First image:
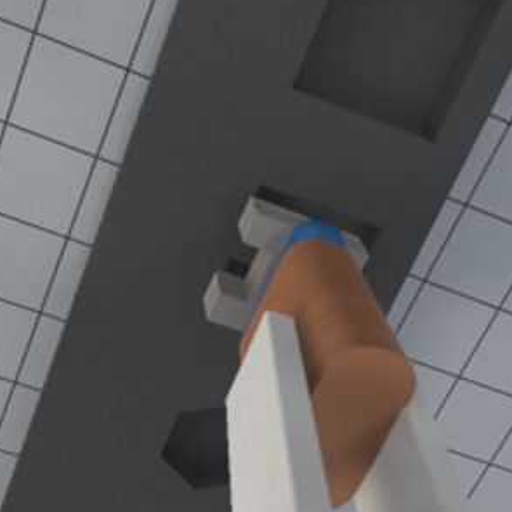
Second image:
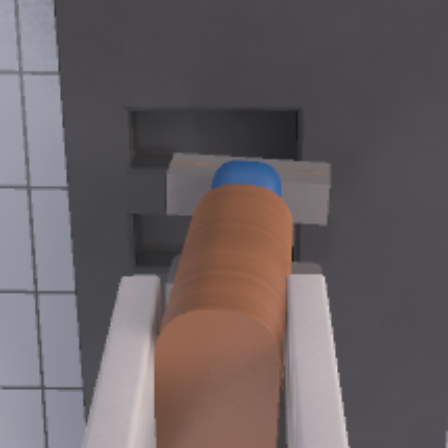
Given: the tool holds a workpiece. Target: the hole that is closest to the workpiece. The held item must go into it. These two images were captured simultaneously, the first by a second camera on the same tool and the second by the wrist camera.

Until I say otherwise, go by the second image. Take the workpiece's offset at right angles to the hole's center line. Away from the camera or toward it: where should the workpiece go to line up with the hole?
Toward it
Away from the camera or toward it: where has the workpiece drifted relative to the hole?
Away from it
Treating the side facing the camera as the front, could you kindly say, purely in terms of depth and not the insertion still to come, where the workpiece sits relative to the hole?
Behind it
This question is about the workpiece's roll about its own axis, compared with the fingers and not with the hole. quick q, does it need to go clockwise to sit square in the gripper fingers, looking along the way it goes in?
no
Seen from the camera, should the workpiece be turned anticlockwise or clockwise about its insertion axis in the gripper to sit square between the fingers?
Anticlockwise
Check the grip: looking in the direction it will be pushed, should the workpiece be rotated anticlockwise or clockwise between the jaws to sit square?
It should be rotated anticlockwise between the jaws.
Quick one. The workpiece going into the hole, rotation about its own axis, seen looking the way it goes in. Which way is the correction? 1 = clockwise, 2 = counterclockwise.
2
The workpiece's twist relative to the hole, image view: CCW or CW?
CW
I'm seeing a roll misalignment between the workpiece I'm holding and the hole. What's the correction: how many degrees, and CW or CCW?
2° CCW
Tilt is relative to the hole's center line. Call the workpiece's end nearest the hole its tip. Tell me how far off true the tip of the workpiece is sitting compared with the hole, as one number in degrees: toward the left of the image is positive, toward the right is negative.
-4°
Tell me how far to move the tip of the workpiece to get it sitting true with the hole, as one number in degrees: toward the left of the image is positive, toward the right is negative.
4°
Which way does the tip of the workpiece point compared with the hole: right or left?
Right
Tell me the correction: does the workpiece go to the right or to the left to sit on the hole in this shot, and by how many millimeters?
To the left, 6 millimeters
